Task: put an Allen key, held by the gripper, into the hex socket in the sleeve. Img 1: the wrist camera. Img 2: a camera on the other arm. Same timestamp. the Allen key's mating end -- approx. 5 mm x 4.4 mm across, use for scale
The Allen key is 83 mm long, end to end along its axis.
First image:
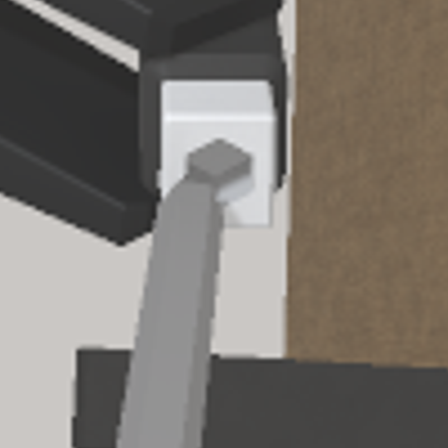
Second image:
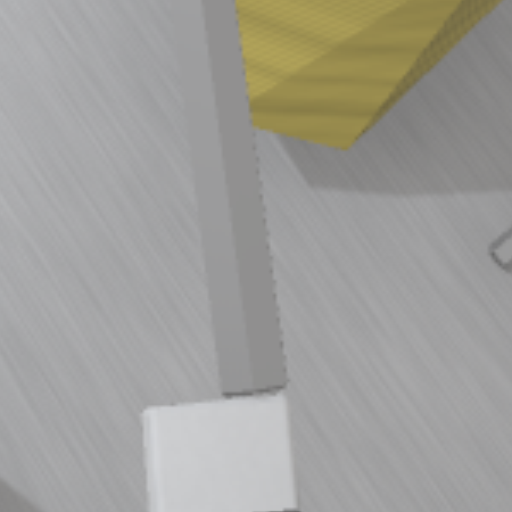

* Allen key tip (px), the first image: (191, 208)
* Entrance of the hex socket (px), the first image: (219, 174)
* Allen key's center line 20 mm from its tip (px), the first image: (175, 324)
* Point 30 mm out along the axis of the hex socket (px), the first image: (239, 376)
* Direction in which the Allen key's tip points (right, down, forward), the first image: [0.08, -0.17, 0.98]
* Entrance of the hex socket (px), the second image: (213, 401)
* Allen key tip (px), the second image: (255, 391)
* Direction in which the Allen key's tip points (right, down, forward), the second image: [0.14, 0.97, -0.20]
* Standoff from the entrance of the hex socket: 0.4 mm
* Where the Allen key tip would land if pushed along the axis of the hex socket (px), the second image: (256, 397)
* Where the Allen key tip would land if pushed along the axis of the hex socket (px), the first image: (191, 206)

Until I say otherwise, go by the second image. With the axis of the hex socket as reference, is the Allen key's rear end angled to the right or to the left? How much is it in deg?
Left, 2.3 degrees

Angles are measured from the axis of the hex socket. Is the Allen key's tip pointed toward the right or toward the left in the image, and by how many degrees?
Toward the right, 2.3°

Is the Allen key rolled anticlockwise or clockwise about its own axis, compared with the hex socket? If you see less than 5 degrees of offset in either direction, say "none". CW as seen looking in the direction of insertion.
Anticlockwise

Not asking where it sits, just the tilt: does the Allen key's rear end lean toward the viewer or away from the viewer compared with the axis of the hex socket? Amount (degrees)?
Toward, 5.2 degrees

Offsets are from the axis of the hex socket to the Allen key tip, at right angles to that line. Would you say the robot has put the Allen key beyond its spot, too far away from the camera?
No

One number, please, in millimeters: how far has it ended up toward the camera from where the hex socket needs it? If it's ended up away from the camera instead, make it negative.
+1.7 mm
